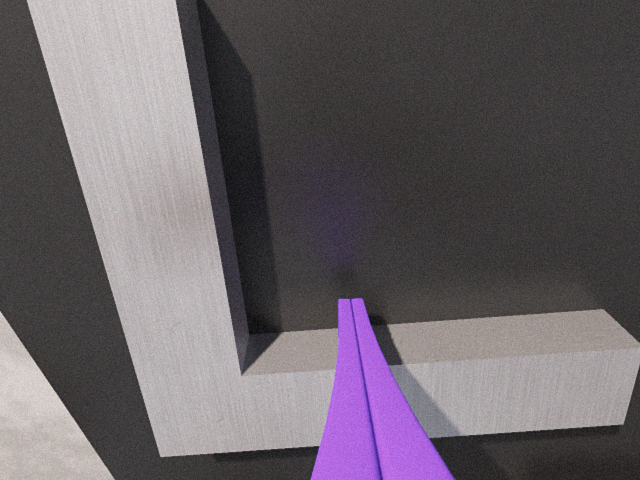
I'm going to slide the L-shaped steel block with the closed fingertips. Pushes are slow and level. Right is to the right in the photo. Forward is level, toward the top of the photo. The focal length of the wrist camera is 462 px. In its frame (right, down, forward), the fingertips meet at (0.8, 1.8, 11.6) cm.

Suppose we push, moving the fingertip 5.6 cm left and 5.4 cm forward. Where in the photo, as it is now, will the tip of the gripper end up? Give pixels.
(77, 87)

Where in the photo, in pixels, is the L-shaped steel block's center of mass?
(305, 316)

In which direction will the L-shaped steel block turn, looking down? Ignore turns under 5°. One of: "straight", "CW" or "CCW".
CCW
